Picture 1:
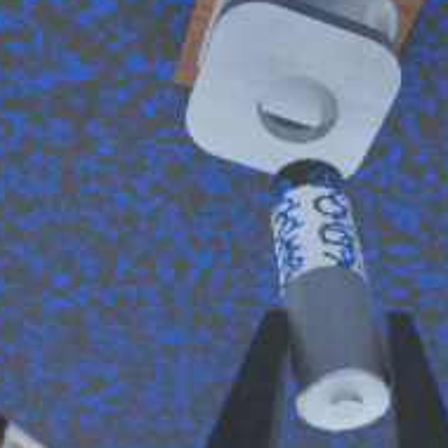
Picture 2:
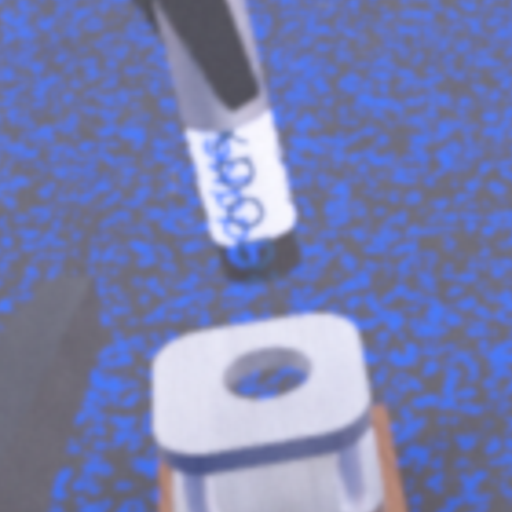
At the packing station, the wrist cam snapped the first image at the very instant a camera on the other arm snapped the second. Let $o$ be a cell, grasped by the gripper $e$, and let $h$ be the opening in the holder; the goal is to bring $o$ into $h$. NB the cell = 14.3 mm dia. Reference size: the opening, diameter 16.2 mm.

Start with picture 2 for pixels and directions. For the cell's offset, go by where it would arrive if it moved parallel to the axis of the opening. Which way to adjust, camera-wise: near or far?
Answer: Near.

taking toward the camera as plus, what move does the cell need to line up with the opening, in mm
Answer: +3.3 mm

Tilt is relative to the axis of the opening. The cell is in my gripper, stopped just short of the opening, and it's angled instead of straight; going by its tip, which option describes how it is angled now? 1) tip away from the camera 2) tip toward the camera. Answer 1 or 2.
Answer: 2

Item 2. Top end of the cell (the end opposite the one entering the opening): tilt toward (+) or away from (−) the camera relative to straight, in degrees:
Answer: -8°

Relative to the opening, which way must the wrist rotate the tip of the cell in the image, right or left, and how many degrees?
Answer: Left, 3 degrees
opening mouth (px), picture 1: (298, 110)
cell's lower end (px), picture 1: (306, 188)
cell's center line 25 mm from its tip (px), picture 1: (323, 283)
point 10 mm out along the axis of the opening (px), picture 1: (295, 141)
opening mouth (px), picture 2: (267, 372)
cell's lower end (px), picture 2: (263, 267)
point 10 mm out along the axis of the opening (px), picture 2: (258, 325)
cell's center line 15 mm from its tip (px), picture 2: (244, 188)
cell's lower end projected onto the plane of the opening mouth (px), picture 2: (279, 359)
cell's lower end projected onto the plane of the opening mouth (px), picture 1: (310, 125)

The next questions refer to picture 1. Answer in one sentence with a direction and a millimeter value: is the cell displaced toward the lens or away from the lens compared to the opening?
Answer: It is displaced 3.3 mm away from the lens.

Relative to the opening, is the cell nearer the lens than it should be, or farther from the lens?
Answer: Farther
